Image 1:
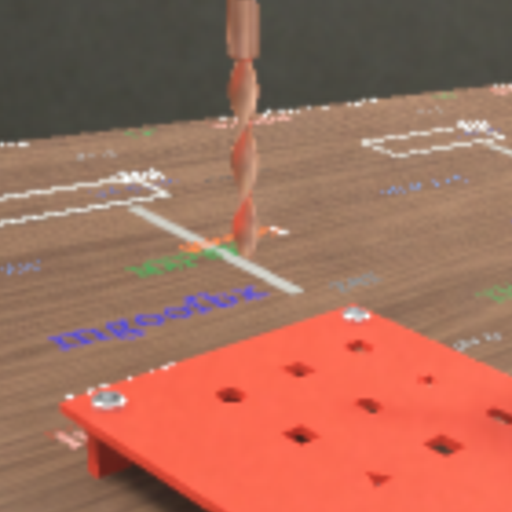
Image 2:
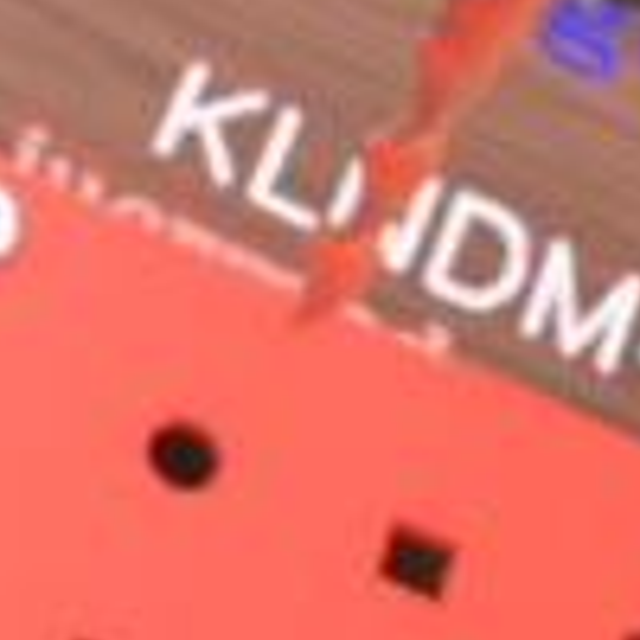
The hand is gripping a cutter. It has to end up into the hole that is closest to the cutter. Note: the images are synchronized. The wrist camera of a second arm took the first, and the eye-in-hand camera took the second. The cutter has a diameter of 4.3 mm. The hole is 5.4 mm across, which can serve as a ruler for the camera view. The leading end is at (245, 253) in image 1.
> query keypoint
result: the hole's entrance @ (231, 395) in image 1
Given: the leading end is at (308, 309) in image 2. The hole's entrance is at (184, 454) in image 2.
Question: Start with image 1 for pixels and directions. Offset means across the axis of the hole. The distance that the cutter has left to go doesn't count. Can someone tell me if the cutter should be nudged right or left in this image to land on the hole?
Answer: It should be nudged left.
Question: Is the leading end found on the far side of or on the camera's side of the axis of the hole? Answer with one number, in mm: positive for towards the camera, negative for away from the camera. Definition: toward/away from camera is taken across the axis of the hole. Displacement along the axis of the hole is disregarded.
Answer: -0.1
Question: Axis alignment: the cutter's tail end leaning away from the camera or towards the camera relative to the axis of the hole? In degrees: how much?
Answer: away, 1°
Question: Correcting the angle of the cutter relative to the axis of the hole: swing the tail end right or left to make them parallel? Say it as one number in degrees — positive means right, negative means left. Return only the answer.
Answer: 3
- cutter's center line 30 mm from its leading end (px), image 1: (242, 61)
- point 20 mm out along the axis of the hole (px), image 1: (235, 288)
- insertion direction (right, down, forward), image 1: [-0.12, 0.86, 0.50]
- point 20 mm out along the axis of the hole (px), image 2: (268, 332)
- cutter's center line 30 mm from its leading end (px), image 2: (468, 36)
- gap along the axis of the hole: 26.0 mm
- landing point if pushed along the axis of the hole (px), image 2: (194, 471)
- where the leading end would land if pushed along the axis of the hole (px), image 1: (238, 395)
